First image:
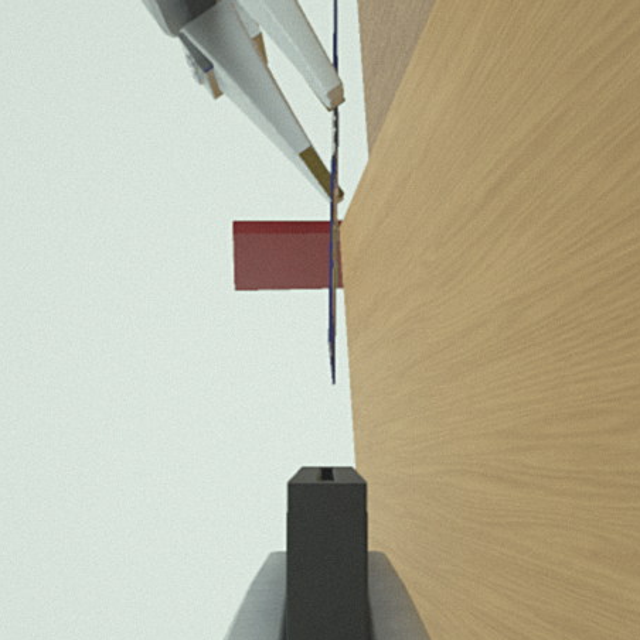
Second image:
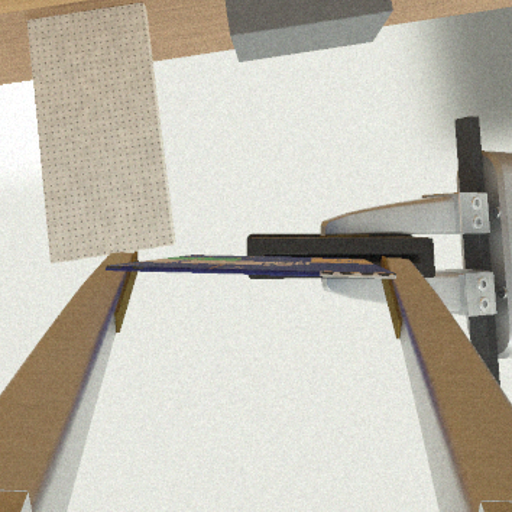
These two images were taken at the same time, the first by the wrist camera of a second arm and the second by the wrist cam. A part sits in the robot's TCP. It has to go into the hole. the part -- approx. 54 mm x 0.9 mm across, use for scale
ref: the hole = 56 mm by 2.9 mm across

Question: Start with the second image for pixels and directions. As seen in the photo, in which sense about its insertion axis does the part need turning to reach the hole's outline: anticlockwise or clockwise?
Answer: anticlockwise
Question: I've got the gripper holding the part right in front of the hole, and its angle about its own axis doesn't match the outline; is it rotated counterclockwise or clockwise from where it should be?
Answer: It's rotated 2° clockwise from where it should be.
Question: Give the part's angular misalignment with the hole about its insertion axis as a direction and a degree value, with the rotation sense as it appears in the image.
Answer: clockwise 2 deg
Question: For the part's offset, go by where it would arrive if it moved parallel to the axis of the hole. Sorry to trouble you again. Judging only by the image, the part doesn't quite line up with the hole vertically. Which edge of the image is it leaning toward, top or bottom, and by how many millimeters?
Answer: Top, 1.2 mm
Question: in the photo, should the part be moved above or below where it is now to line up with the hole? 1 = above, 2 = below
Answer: 2
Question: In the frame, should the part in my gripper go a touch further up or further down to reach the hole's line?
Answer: down
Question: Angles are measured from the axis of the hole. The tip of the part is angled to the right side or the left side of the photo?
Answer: It is angled to the right side.
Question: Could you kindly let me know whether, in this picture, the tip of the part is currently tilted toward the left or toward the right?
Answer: The tip is tilted toward the right.
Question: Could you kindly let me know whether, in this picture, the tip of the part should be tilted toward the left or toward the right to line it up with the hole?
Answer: The tip should be tilted toward the left.
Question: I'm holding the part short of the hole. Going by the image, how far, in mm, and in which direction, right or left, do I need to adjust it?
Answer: 23.9 mm, right
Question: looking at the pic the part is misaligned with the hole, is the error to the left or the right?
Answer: to the left
